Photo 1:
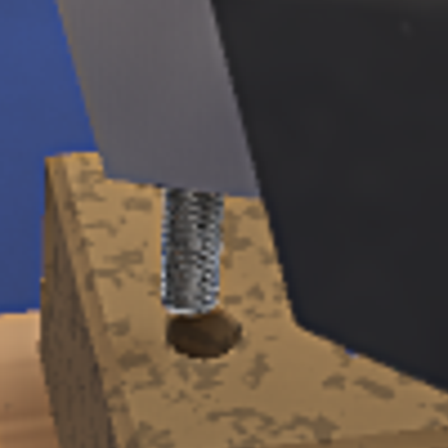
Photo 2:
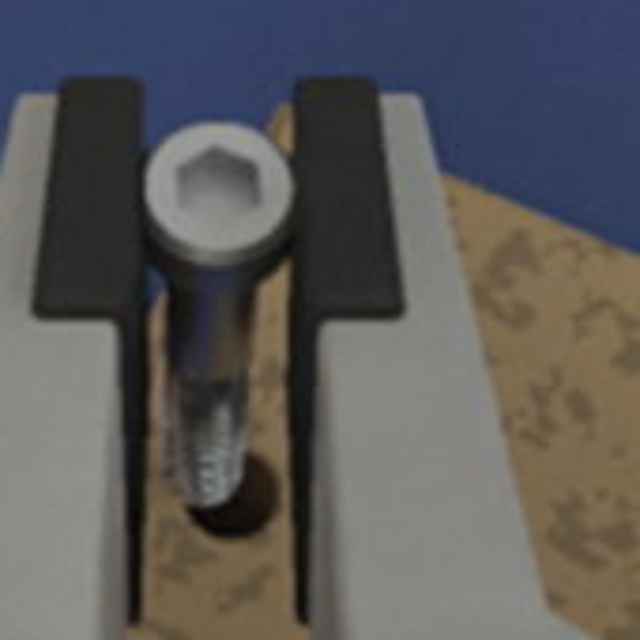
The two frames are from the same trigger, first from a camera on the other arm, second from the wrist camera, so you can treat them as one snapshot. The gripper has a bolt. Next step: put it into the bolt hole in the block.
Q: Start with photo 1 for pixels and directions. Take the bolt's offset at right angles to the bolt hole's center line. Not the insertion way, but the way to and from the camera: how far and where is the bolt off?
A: 1 mm too close to the camera
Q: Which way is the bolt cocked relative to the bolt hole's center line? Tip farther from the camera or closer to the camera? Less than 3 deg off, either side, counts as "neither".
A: Closer
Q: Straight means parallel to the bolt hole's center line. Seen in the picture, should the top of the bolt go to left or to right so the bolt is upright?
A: right
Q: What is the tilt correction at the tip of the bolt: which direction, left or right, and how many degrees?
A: Left, 2°
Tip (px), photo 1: [188, 299]
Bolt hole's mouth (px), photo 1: [201, 331]
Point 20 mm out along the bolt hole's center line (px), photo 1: [217, 177]
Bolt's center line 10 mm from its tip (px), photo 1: [192, 217]
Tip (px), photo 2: [201, 470]
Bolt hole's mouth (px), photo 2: [229, 491]
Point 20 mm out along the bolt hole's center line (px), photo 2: [234, 402]
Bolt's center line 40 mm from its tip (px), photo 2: [218, 193]
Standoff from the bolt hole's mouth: 5 mm
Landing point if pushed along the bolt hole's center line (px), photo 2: [201, 492]
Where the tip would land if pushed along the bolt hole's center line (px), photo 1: [184, 339]
